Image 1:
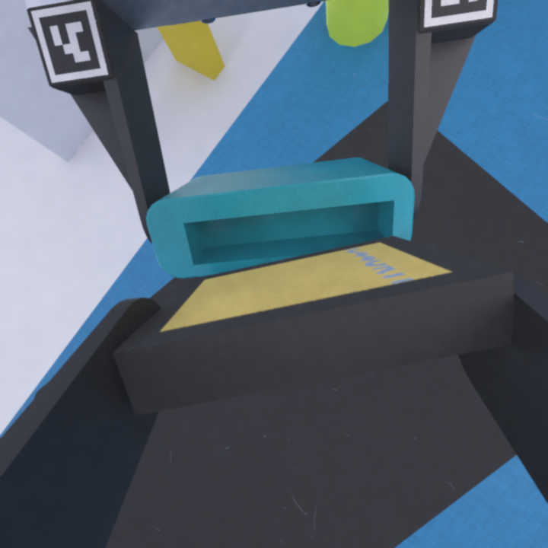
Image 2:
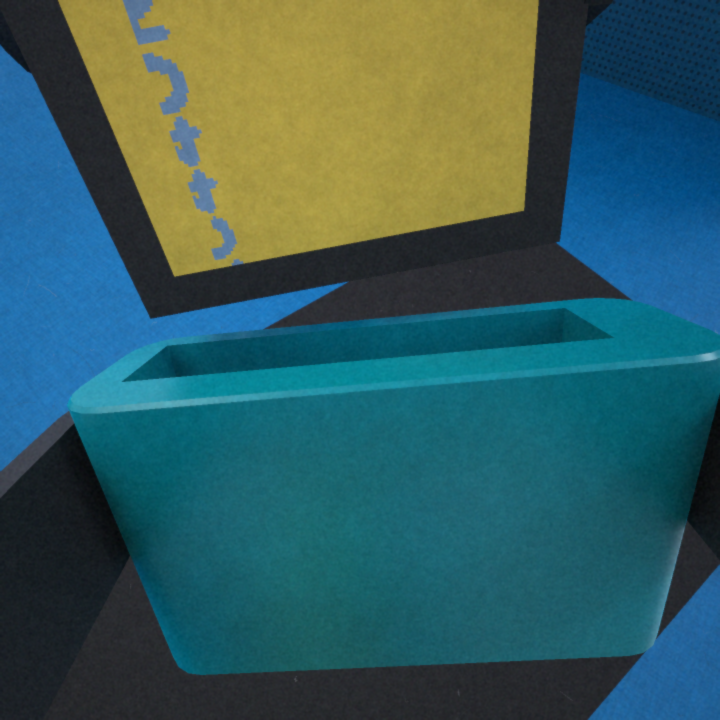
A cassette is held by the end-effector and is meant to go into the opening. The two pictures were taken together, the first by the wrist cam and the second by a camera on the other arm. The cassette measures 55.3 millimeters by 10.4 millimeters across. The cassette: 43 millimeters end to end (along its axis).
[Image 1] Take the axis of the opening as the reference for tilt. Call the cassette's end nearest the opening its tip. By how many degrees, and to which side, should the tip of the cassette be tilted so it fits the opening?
2° to the right

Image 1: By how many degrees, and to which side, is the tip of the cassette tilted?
2° to the left

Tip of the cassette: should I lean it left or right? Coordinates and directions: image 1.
Right.

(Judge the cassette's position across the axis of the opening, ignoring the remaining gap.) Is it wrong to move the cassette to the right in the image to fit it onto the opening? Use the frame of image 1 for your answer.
Yes

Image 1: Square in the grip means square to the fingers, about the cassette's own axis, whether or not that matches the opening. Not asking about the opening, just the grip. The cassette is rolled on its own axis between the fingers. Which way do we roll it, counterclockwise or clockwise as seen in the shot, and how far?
Clockwise, 6°

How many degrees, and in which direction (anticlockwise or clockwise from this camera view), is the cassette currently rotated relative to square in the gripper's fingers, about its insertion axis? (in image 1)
6°, anticlockwise

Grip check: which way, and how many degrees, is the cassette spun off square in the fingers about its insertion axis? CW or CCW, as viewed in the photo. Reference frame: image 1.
CCW 6°

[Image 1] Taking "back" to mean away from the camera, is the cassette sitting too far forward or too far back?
too far back

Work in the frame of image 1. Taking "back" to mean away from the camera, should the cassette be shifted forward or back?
forward

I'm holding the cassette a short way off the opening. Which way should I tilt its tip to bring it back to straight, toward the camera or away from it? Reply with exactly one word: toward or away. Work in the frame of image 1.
toward

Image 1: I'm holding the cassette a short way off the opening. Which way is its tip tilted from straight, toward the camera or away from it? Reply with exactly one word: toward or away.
away

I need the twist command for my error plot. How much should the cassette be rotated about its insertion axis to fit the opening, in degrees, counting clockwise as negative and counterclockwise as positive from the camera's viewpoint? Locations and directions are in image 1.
-6°

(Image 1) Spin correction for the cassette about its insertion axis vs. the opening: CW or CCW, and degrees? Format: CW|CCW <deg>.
CW 6

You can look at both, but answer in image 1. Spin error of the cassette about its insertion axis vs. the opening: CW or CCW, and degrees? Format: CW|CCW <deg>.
CCW 6
